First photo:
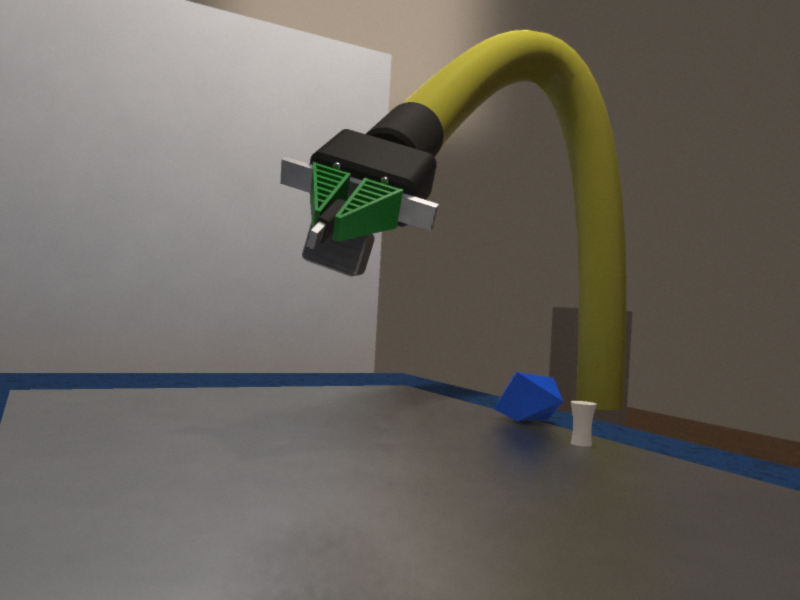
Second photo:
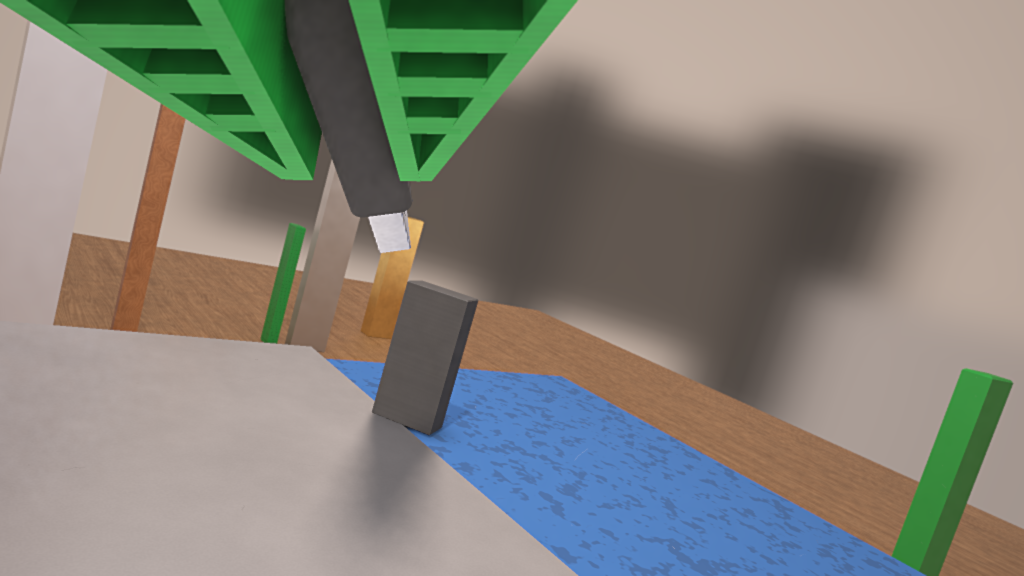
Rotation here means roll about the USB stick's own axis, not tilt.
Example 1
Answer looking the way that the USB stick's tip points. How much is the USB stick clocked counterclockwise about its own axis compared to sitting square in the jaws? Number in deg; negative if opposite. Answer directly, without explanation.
+10

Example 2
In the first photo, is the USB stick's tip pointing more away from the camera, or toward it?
toward

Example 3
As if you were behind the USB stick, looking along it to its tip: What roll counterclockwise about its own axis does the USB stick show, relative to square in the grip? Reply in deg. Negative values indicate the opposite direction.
+10

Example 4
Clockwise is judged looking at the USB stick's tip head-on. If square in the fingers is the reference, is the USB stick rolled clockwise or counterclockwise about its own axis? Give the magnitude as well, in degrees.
clockwise, 10°
